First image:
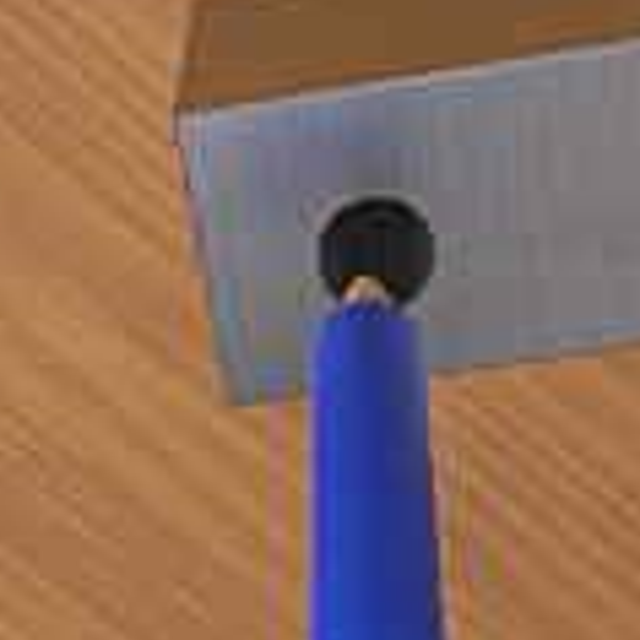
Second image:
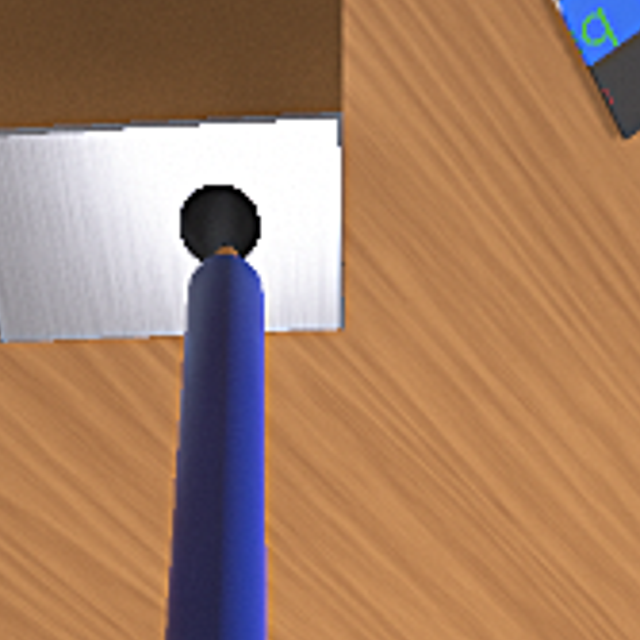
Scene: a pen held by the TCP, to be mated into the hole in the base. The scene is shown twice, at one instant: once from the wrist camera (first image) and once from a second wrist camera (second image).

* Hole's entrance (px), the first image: x=376, y=256
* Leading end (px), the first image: x=365, y=273
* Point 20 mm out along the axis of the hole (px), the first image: x=385, y=338
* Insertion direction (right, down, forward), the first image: [0.01, -0.53, 0.85]
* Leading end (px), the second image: x=227, y=246
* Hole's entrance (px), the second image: x=219, y=225
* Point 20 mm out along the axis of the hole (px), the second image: x=213, y=323
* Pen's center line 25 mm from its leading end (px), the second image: x=224, y=341
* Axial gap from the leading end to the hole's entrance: 4.3 mm
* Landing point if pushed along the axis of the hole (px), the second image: x=228, y=226
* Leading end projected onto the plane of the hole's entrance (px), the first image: x=363, y=256

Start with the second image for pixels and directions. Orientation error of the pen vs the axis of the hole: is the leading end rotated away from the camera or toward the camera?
Away

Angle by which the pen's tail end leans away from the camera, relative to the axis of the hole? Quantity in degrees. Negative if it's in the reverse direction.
-9
